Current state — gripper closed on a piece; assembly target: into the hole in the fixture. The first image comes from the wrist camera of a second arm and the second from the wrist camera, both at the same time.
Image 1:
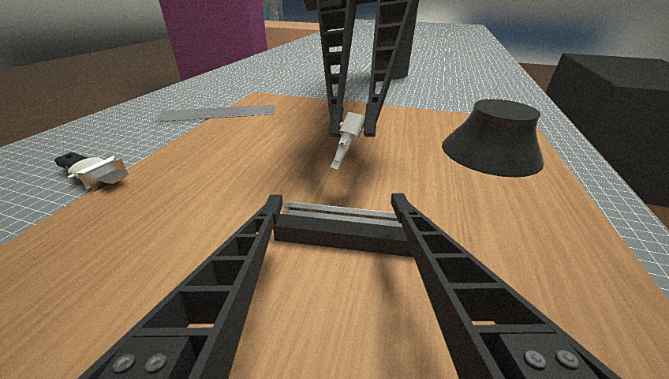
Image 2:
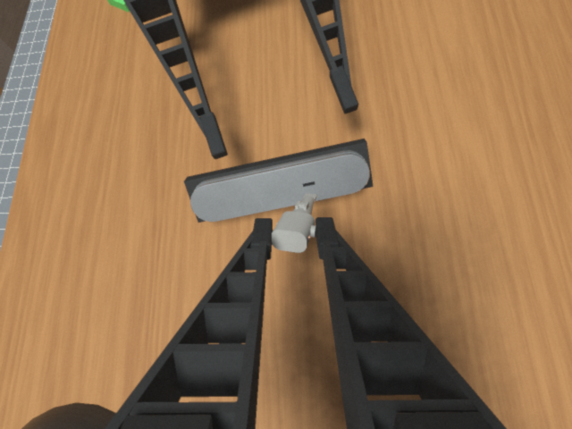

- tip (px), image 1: (334, 168)
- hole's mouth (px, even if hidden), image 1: (331, 208)
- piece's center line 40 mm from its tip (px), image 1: (354, 122)
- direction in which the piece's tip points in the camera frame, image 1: [-0.39, 0.90, -0.17]
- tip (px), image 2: (311, 194)
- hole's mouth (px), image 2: (308, 184)
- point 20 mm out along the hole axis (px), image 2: (310, 197)
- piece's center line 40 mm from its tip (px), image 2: (291, 235)
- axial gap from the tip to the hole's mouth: 29.0 mm
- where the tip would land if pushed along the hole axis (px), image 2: (308, 175)
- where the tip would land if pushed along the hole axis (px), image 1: (329, 207)
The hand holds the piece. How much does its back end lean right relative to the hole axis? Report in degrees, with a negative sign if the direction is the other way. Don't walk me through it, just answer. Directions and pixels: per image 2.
-16
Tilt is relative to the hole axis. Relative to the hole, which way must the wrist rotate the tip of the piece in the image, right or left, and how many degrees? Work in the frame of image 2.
Left, 16 degrees
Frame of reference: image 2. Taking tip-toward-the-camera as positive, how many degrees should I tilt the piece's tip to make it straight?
-3 degrees
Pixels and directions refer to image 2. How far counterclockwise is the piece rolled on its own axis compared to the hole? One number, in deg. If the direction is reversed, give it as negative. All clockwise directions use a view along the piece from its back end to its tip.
-12
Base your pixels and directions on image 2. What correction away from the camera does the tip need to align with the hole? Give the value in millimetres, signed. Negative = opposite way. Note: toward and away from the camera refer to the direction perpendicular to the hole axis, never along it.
5.1
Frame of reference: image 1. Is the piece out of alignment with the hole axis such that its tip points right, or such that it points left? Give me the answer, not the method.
left
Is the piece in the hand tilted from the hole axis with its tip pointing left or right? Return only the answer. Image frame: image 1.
left
